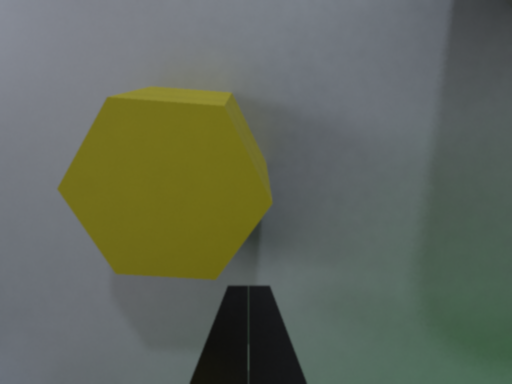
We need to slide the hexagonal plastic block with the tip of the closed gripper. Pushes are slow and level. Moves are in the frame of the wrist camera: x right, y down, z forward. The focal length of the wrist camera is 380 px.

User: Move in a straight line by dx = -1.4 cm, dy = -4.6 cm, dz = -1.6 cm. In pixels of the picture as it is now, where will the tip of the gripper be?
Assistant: (203, 162)

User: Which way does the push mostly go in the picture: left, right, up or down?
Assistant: up

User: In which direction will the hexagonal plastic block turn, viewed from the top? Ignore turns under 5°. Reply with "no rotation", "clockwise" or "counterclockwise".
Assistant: counterclockwise
